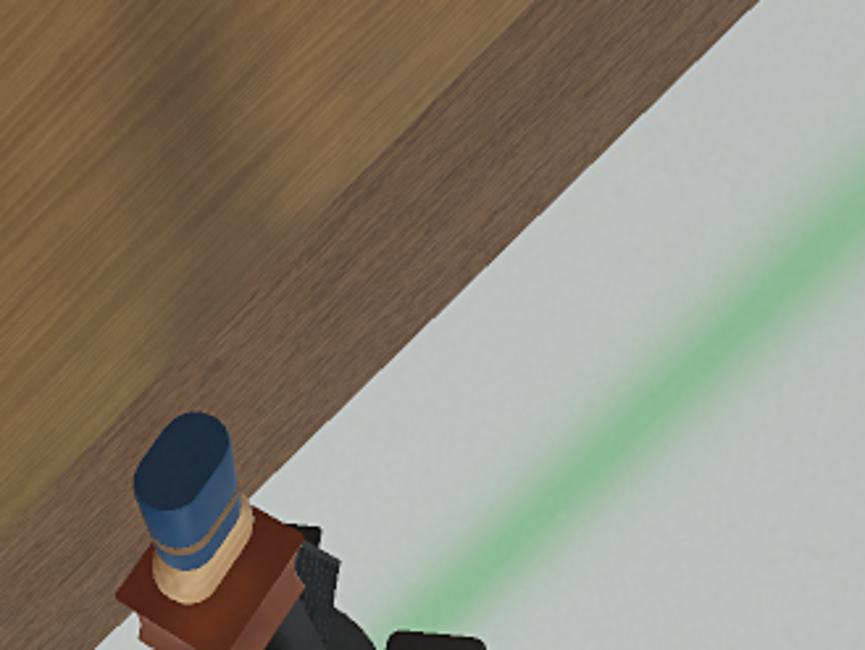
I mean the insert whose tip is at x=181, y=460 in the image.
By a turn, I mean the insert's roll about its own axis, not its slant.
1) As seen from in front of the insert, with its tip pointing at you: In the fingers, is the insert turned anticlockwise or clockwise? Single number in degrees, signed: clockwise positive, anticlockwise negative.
23.0
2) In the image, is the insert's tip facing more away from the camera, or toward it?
toward
